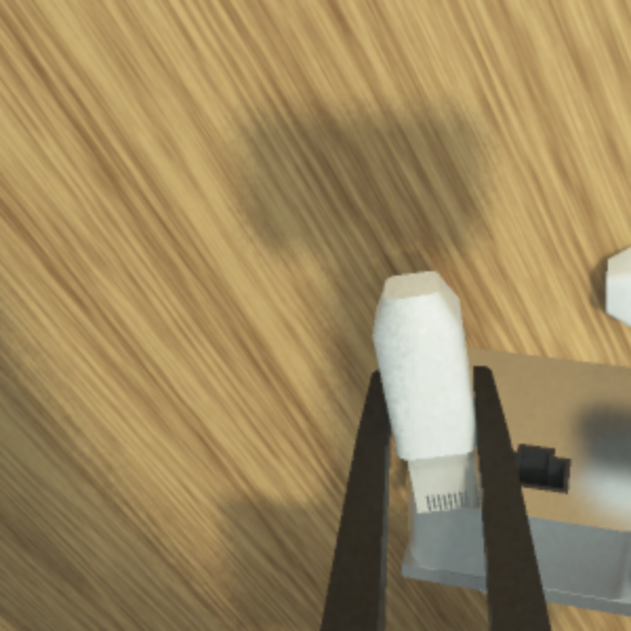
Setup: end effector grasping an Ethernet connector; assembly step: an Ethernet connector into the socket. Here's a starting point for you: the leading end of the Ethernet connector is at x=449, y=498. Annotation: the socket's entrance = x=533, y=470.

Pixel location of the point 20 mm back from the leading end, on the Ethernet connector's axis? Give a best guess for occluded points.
x=433, y=411

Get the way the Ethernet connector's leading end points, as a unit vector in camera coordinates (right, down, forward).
[0.15, 0.89, 0.44]

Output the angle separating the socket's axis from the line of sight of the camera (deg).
42°

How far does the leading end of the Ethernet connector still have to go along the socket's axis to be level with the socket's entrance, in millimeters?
1.4 mm

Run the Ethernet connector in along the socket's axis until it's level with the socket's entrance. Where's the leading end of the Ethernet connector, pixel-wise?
x=449, y=503

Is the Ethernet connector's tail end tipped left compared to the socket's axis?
Yes

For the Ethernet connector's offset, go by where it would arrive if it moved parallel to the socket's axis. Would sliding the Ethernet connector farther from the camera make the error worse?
No

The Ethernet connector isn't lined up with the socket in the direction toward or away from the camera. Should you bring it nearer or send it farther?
Farther

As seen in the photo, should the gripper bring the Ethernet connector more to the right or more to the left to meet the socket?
It should bring it more to the right.

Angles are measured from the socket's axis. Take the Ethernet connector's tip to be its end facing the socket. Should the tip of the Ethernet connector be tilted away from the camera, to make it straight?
Yes

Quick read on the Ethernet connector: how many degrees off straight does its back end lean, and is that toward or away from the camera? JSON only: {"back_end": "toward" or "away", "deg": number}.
{"back_end": "away", "deg": 8}

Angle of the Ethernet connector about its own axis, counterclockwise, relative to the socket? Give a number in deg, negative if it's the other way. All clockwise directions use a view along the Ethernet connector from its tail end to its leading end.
12
